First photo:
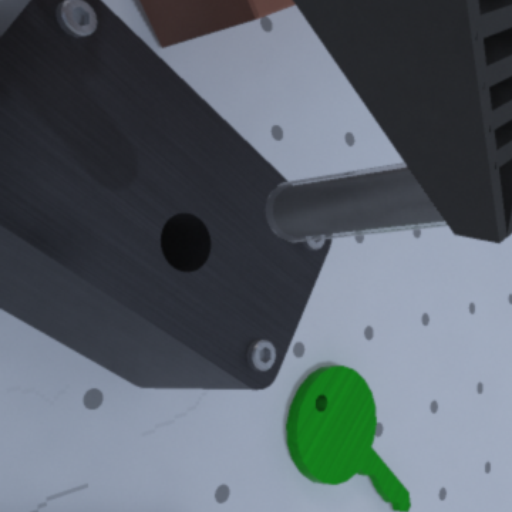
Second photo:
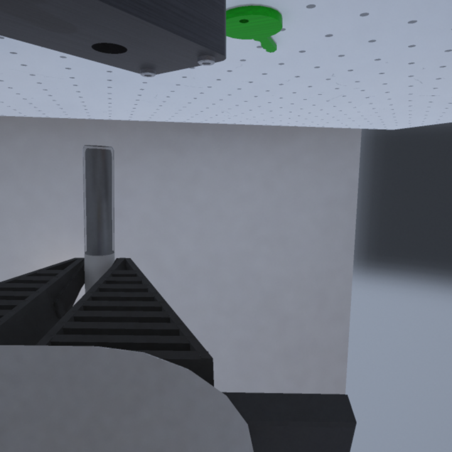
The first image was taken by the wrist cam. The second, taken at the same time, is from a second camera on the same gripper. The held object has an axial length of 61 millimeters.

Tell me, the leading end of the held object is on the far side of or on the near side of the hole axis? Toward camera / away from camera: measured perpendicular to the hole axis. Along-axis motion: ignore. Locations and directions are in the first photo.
near side

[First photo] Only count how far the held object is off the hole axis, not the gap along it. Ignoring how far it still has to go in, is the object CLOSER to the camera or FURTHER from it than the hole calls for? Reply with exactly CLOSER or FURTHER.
CLOSER

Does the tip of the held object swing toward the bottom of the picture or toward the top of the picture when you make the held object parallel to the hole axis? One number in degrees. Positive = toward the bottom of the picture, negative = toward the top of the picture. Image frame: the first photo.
0

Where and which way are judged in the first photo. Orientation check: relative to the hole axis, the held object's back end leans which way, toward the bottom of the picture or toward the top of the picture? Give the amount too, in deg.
0°

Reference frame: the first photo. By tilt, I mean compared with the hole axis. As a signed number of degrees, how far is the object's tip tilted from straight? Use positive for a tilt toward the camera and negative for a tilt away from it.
-3°

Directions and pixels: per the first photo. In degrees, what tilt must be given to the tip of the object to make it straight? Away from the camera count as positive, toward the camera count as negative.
-3°

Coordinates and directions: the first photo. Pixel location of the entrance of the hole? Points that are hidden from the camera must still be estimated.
(186, 242)

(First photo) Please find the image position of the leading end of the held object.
(287, 212)

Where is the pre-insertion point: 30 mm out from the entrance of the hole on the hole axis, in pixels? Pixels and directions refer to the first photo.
(331, 225)

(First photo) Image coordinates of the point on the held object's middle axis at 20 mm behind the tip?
(400, 197)

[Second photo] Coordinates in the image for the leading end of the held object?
(98, 146)

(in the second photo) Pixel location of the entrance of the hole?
(109, 48)

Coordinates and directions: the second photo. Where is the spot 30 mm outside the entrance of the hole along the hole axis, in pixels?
(115, 160)

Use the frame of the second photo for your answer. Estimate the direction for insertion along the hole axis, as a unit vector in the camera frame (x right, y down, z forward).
[0.00, -0.99, -0.17]

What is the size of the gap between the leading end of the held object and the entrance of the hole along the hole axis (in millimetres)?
26.2 mm

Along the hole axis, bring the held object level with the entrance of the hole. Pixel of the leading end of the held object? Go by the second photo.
(92, 44)

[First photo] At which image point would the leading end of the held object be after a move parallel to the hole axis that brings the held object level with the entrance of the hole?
(160, 229)
